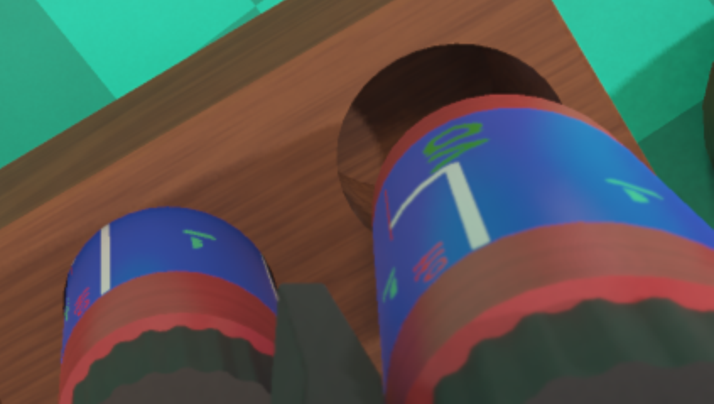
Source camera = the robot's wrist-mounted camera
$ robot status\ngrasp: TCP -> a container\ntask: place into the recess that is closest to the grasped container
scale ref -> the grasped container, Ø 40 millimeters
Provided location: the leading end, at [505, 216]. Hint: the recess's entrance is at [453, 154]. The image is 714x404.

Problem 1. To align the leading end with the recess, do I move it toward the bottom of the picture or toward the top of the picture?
up
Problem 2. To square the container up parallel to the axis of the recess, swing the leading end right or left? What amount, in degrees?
left, 13°
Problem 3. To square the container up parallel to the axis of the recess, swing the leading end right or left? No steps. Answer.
left
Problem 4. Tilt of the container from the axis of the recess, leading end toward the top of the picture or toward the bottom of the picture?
down
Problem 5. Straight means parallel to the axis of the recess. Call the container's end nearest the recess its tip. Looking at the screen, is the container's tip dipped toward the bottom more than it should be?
Yes
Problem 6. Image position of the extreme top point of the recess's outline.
[461, 43]
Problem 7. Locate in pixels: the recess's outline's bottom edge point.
[444, 260]
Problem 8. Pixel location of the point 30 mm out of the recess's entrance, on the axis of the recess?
[517, 217]
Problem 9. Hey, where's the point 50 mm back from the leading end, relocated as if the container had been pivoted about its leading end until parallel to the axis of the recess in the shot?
[677, 388]
